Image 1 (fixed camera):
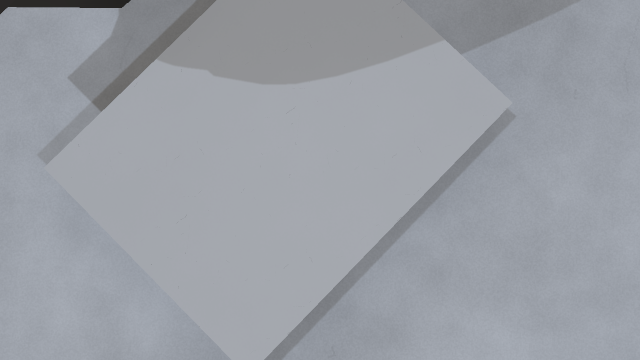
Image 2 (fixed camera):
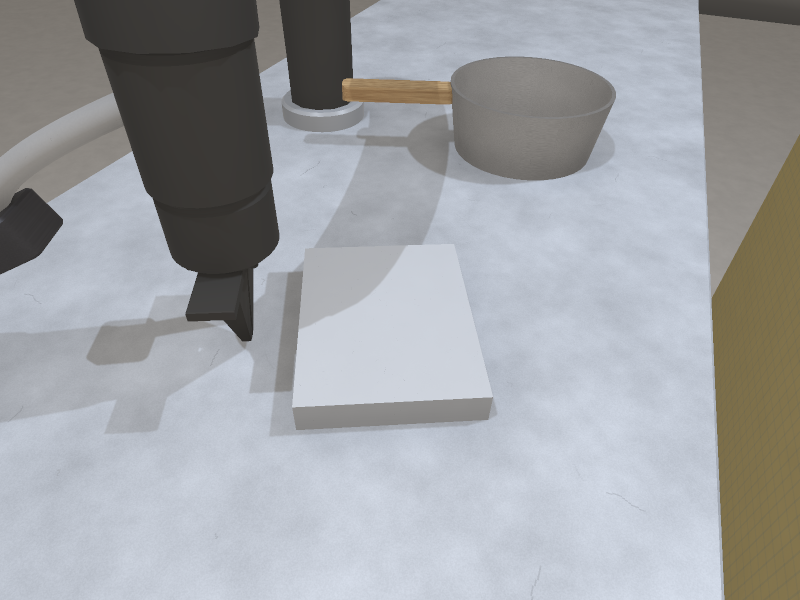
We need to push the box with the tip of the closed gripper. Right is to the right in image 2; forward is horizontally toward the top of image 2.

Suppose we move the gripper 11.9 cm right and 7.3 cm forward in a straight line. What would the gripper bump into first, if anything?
The box
